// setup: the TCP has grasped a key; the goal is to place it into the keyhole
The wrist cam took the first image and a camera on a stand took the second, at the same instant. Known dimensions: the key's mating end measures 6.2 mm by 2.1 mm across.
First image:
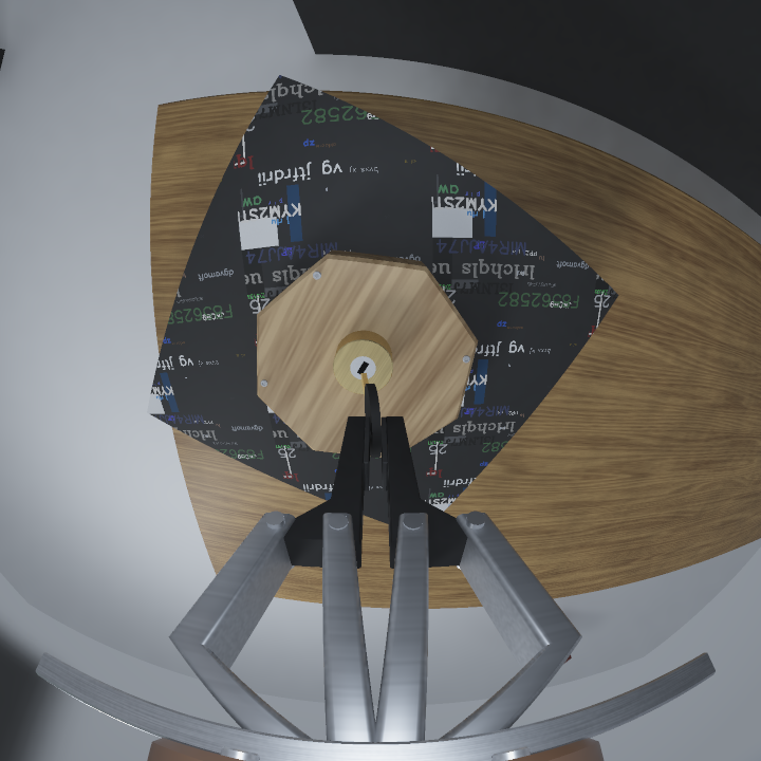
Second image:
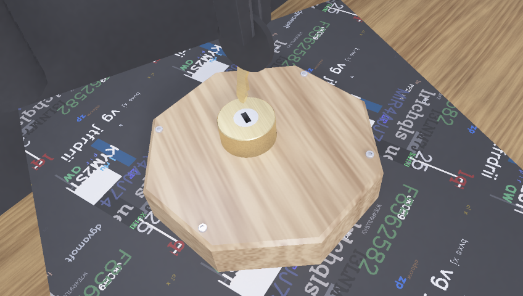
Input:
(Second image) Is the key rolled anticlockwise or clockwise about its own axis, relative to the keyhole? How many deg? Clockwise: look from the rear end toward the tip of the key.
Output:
30° anticlockwise
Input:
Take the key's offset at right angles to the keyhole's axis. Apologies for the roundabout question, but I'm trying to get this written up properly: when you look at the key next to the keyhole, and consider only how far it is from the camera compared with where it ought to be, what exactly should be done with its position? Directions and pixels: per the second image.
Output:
Move it closer to the camera
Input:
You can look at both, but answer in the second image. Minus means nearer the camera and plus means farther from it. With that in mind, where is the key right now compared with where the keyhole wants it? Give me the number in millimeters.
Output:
+1 mm
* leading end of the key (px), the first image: [363, 375]
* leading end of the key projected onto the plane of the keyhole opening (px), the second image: [245, 116]
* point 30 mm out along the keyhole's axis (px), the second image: [239, 70]
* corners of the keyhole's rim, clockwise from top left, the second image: [240, 114], [245, 111], [251, 121], [246, 123]
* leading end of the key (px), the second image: [242, 101]
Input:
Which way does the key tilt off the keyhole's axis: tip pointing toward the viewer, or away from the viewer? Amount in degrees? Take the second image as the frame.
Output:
3° toward
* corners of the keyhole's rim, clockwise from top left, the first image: [363, 360], [369, 363], [362, 375], [356, 372]
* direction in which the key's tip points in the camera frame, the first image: [-0.13, -0.51, 0.85]
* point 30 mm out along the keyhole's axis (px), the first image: [360, 399]
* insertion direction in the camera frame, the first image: [0.00, -0.45, 0.89]
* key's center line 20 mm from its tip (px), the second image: [244, 67]
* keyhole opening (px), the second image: [245, 117]
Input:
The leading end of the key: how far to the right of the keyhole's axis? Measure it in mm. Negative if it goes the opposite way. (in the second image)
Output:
0
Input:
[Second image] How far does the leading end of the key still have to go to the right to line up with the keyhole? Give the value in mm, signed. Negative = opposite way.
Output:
0
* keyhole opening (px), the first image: [363, 368]
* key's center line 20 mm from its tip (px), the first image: [368, 400]
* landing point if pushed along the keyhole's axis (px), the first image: [364, 366]
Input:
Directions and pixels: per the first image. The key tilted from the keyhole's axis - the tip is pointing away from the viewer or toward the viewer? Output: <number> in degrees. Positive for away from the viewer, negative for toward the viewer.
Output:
-4
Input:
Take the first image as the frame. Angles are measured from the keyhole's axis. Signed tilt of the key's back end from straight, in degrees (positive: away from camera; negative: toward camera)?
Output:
+4°
